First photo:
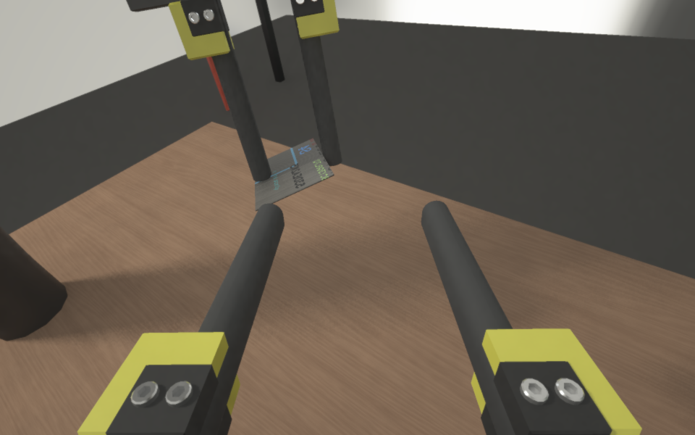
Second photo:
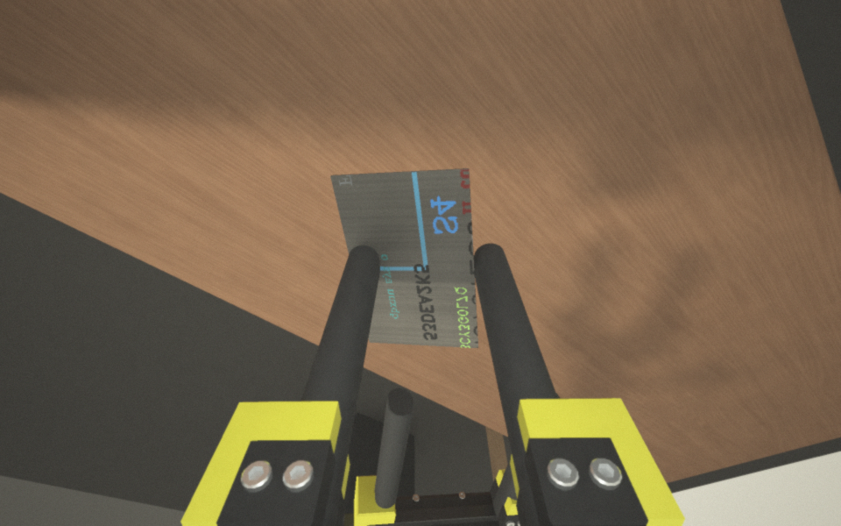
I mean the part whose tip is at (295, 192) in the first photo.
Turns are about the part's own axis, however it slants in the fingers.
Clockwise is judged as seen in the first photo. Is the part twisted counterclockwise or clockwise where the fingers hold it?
Counterclockwise

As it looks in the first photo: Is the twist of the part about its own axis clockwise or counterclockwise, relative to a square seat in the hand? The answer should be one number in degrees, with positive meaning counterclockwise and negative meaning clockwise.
11

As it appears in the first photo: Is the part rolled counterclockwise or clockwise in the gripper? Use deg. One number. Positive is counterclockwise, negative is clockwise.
11
